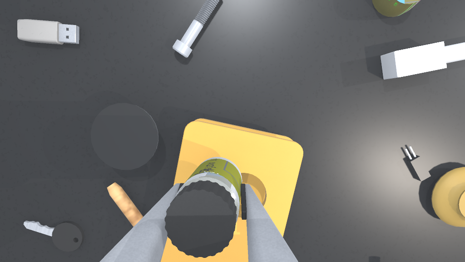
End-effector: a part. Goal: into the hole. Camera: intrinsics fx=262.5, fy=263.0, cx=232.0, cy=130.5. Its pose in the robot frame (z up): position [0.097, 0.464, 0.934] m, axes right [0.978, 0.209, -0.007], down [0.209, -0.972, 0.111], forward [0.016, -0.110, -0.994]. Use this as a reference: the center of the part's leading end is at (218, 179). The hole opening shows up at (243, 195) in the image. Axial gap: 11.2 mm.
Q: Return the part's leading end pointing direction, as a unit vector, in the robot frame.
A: [0.06, 0.01, -1.00]
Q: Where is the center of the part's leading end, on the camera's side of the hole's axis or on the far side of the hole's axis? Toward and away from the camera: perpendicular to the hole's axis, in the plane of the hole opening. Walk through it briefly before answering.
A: Leading end at (218, 179), hole at (243, 195)
Gap along the axis ≈ 11.2 mm
Pushed straight in, it lands at (219, 174)
Its miss has a component of 20.0 px towards the camera
Scale that way ≈ 1.49 px/mm
Offset = 20.0 / 1.49 = 13.4 mm
=> Camera's side
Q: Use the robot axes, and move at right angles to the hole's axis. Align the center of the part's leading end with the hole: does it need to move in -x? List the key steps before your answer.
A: Move right ≈ 16.1 mm, along [0.98, 0.18, 0.00]
Move away from the camera ≈ 13.4 mm, along [0.18, -0.98, 0.00]
x: 16.1 × 0.98 + 13.4 × 0.18 = 18.2 mm
=> No
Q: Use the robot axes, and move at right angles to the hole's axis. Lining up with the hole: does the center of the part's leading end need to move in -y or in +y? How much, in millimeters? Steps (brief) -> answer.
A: Move right ≈ 16.1 mm, along [0.98, 0.18, 0.00]
Move away from the camera ≈ 13.4 mm, along [0.18, -0.98, 0.00]
y: 16.1 × 0.18 + 13.4 × -0.98 = -10.2 mm
=> 10.2 mm -y
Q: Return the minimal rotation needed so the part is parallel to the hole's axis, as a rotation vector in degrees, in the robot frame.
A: [0, 4, 0]
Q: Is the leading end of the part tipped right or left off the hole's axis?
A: Right
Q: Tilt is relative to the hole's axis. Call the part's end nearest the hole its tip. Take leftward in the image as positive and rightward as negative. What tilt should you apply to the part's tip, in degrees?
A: 4°
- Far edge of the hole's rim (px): (242, 217)
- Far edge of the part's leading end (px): (217, 199)
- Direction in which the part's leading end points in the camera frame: [0.07, -0.11, 0.99]
